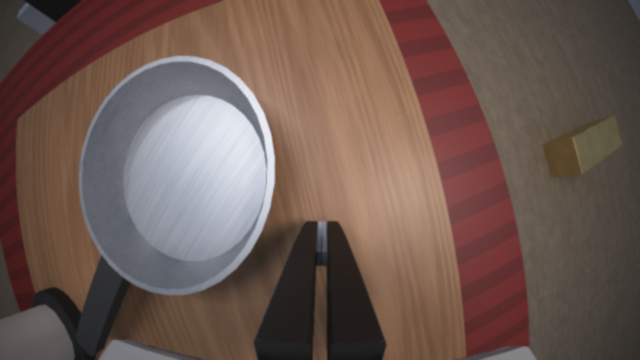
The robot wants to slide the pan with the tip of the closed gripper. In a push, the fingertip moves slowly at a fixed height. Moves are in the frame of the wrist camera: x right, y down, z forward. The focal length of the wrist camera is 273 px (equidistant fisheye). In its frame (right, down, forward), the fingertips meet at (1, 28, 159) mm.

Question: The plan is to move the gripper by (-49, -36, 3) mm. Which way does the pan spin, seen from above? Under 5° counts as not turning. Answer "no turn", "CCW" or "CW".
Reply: CCW
